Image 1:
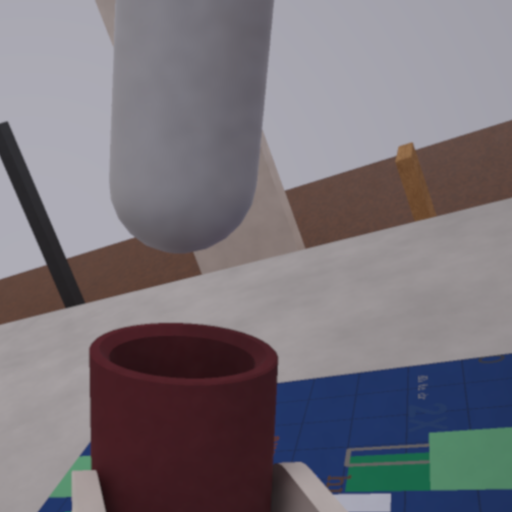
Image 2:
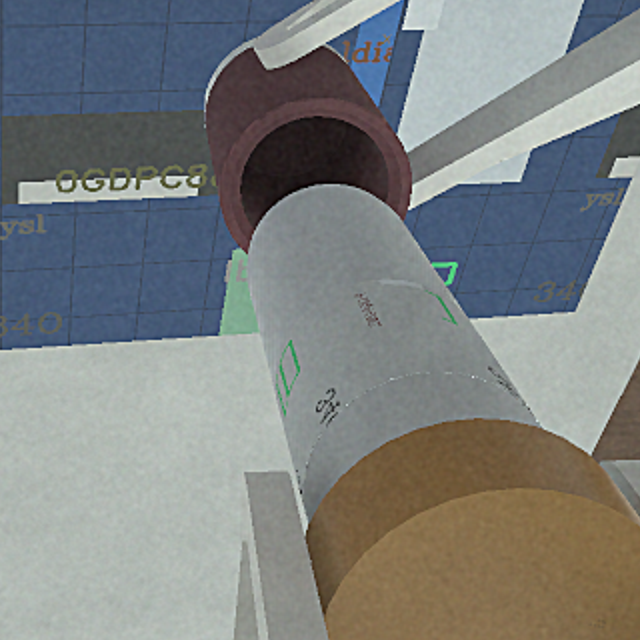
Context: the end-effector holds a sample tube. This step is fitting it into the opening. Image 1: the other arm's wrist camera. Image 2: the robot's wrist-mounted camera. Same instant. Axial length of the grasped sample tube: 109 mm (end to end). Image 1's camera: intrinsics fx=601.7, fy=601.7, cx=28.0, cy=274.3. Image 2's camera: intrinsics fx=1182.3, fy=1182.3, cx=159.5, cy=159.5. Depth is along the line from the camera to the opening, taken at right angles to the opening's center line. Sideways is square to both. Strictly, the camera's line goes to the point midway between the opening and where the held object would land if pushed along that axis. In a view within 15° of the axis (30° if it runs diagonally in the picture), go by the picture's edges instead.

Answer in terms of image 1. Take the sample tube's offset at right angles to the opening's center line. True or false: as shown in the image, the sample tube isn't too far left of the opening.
False

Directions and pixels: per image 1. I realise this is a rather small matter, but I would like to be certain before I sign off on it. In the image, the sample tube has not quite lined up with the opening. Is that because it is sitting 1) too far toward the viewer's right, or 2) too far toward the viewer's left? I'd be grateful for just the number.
2

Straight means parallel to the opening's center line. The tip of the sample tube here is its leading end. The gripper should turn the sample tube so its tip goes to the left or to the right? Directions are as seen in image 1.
So the tip goes to the right.

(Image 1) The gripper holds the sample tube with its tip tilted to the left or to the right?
The tip is tilted to the left.

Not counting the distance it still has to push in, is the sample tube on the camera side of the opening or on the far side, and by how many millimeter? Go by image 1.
On the far side, 3 mm.

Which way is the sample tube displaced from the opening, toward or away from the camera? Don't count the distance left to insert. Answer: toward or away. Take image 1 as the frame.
away
